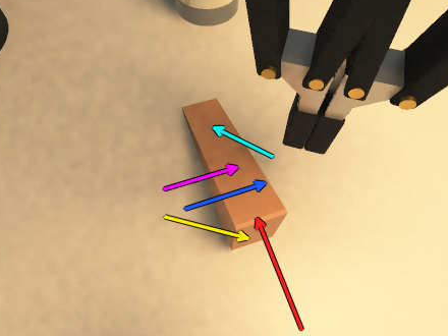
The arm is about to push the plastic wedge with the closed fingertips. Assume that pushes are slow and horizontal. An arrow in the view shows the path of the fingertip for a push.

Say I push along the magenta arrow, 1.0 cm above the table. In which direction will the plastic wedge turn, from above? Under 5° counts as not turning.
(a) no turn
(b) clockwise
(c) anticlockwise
b
